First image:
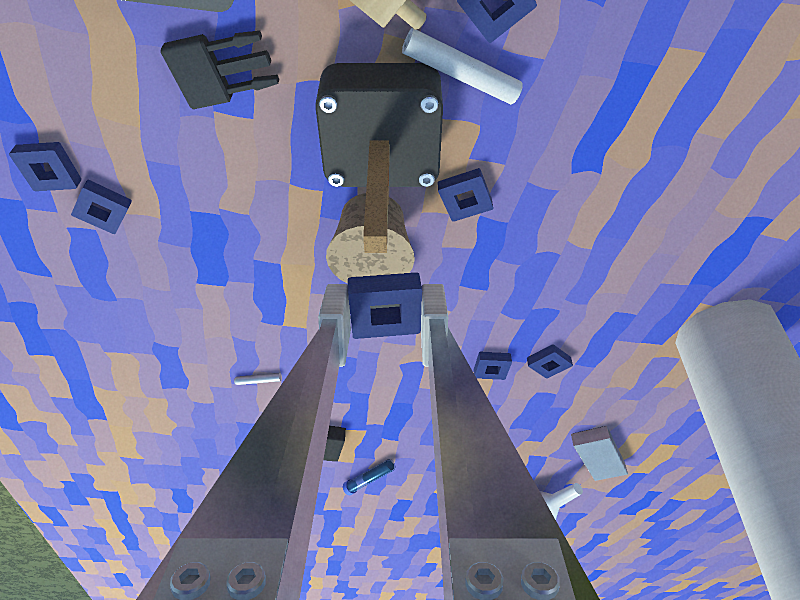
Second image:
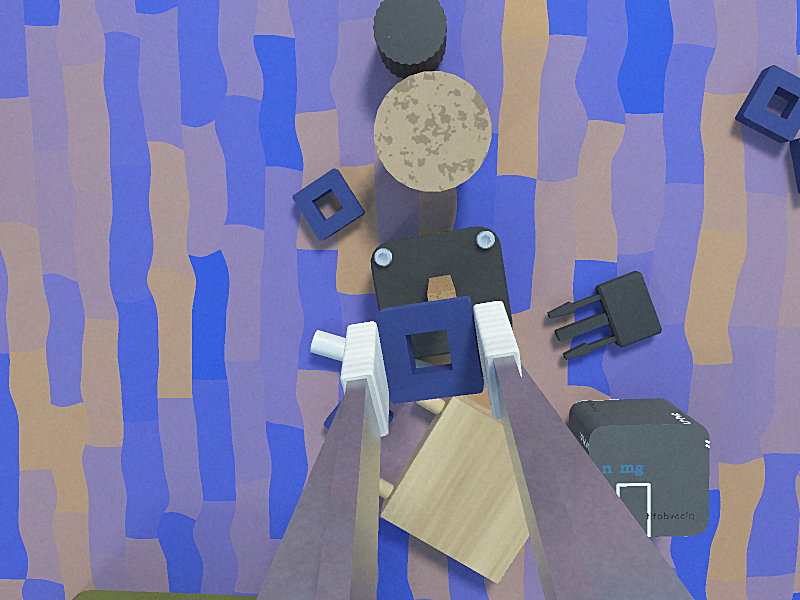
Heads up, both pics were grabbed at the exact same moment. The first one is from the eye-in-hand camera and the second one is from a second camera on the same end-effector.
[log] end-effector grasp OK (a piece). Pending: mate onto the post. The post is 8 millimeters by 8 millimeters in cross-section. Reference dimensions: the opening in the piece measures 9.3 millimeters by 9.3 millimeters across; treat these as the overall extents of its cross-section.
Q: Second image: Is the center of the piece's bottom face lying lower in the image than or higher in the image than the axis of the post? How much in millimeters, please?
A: 5.9 mm lower

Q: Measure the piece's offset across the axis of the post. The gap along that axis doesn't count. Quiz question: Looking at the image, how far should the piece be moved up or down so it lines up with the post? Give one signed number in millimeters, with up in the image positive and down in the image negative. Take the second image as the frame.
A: +5.9 mm

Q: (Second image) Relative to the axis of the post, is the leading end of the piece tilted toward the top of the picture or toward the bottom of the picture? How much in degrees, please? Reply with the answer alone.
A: 0°

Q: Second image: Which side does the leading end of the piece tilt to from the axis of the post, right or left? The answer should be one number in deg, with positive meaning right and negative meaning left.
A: 6

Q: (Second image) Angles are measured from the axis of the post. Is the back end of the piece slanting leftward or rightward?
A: It slants leftward.

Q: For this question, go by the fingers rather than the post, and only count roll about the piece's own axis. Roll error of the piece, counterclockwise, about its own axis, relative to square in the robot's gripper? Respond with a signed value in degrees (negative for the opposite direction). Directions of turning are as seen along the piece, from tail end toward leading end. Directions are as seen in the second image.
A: 0
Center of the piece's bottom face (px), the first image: (384, 297)
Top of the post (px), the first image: (375, 244)
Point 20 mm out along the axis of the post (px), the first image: (373, 287)
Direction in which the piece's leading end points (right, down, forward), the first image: [-0.10, -0.75, 0.65]
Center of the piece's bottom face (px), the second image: (432, 346)
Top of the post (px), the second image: (443, 305)
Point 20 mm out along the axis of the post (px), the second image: (444, 315)
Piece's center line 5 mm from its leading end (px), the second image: (430, 350)
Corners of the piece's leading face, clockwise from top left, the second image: (380, 308), (470, 294), (484, 384), (395, 395)
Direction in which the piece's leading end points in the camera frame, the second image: [0.15, -0.12, 0.98]
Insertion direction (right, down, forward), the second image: [0.05, -0.12, 0.99]
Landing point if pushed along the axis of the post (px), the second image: (432, 326)
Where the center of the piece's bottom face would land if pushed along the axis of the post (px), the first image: (386, 233)
